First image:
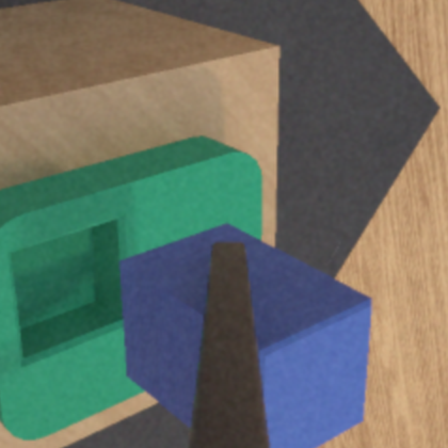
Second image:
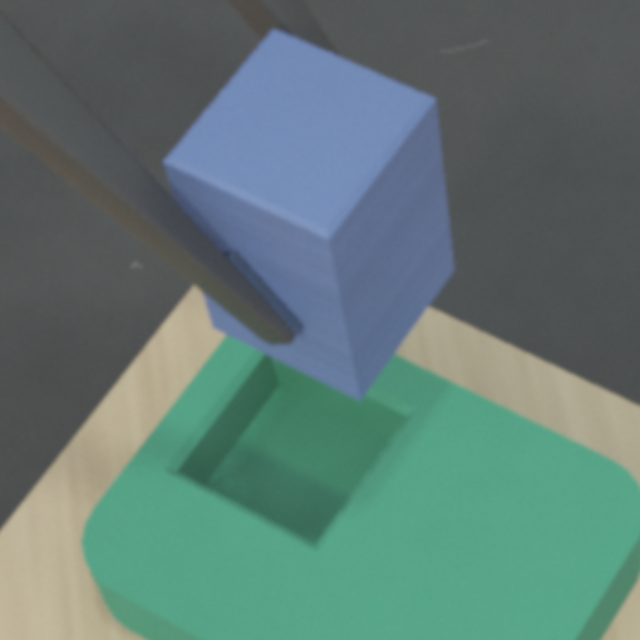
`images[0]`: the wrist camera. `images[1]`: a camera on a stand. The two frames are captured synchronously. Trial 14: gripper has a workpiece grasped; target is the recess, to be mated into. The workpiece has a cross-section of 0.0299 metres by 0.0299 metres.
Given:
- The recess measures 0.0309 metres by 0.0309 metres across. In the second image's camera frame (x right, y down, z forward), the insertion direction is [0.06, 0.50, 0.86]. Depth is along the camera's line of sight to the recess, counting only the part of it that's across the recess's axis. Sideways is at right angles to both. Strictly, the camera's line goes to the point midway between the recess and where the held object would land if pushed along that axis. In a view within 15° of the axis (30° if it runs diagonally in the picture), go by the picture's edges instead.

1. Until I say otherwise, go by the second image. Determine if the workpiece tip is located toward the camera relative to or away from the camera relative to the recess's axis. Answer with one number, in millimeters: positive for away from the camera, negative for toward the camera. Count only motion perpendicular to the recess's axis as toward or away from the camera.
3
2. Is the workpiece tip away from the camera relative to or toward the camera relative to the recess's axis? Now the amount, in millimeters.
Away, 3 mm
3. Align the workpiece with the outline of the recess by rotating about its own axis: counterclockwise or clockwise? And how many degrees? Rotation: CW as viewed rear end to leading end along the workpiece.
0 degrees
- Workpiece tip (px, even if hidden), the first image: (175, 297)
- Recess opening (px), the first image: (73, 290)
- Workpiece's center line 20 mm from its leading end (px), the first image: (229, 333)
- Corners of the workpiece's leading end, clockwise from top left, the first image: (120, 261), (221, 226), (222, 328), (127, 369)
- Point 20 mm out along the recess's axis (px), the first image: (115, 321)
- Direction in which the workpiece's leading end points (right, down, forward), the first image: [-0.63, -0.33, 0.71]
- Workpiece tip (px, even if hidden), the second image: (334, 302)
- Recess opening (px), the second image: (291, 439)
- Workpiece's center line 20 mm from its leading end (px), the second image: (320, 232)
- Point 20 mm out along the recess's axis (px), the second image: (276, 382)
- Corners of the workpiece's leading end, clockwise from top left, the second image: (311, 211), (447, 275), (359, 397), (220, 328)
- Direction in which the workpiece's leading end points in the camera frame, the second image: [0.06, 0.50, 0.86]
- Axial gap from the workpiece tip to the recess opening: 36 mm
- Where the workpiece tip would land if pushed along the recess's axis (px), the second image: (356, 410)
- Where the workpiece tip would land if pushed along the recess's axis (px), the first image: (94, 244)
